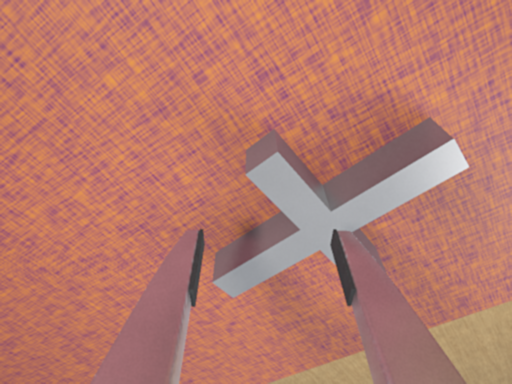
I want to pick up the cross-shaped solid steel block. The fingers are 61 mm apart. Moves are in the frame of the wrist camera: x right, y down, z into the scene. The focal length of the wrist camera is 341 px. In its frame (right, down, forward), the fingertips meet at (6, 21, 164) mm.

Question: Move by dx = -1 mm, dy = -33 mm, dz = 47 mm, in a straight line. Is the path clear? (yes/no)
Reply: no
